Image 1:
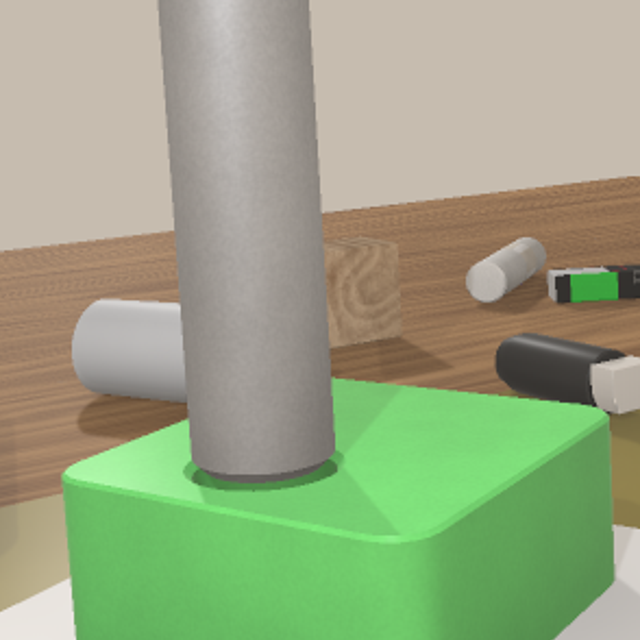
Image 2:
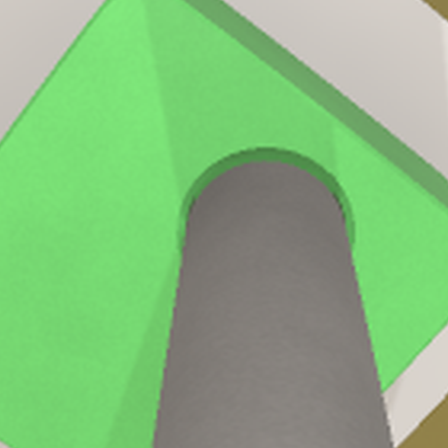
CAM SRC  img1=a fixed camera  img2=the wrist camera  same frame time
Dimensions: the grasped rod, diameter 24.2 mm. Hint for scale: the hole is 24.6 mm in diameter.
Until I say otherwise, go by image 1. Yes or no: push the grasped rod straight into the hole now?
Yes. It's lined up and straight, so push it straight in.
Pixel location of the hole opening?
(264, 464)
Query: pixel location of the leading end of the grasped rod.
(264, 463)
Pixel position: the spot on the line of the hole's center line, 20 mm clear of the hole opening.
(256, 347)
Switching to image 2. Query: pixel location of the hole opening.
(266, 233)
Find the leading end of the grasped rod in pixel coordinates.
(265, 234)
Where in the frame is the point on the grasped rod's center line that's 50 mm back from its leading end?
(270, 367)
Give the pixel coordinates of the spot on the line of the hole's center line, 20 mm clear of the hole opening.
(267, 278)
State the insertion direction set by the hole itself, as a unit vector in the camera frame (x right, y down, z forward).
[0.02, -0.44, 0.90]
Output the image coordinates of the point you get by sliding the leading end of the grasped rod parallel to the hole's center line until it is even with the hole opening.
(265, 233)
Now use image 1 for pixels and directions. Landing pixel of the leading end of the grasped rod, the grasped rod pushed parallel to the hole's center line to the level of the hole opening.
(264, 464)
